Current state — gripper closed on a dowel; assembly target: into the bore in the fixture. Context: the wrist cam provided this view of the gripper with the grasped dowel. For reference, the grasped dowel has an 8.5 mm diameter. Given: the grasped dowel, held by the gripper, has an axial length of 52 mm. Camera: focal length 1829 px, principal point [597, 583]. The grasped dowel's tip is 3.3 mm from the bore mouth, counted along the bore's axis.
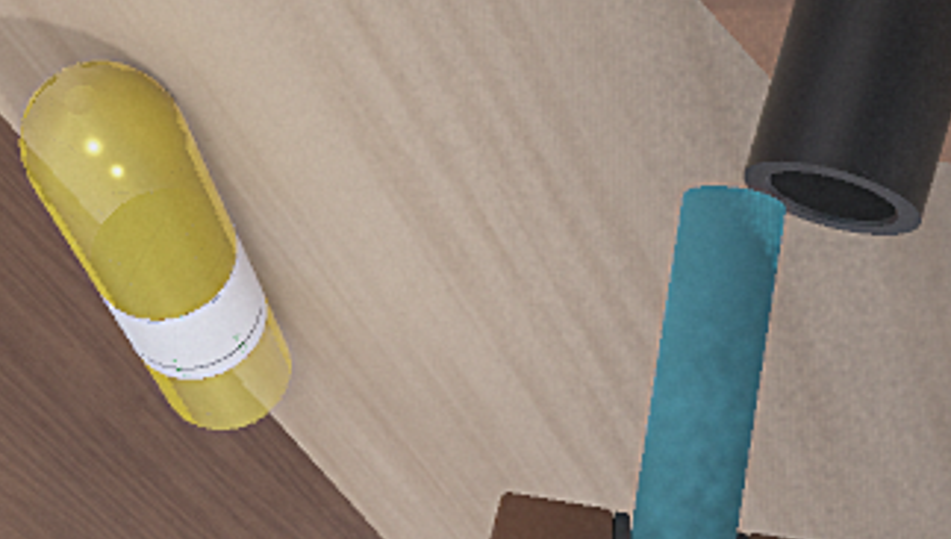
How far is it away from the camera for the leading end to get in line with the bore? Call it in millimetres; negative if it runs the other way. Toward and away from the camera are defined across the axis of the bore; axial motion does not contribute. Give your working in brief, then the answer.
Leading end at [734, 202], bore at [831, 199]
Gap along the axis ≈ 3.3 mm
Pushed straight in, it lands at [745, 164]
Its miss has a component of 9.8 px closer to the camera
Scale that way ≈ 3.85 px/mm
Offset = 9.8 / 3.85 = 2.5 mm
=> 2.5
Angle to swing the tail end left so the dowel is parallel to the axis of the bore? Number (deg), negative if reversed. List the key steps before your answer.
Leading end at [734, 202]
20 mm back along its center line: [697, 444]
If it were straight, that would be at [664, 436]
The difference has a component of 33.7 px right
At about 12.44 px/mm, that's 33.7 / 12.44 = 2.7 mm
Its tail end leans asin(2.7 / 20) = 8° that way, so its leading end points left
=> 8
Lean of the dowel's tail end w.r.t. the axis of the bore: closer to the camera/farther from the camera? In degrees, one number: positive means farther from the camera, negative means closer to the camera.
1
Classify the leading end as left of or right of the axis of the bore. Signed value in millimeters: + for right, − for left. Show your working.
Leading end at [734, 202], bore at [831, 199]
Gap along the axis ≈ 3.3 mm
Pushed straight in, it lands at [745, 164]
Its miss has a component of 92.1 px left
Scale that way ≈ 12.21 px/mm
Offset = 92.1 / 12.21 = 7.5 mm
=> -7.5
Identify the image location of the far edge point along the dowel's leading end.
[731, 216]
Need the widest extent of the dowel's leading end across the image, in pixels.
104
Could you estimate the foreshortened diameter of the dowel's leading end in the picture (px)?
30
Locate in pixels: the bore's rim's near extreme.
[838, 180]
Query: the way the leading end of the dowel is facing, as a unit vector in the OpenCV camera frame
[0.15, -0.99, 0.07]
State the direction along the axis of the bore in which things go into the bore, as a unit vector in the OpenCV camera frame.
[0.29, -0.96, 0.08]
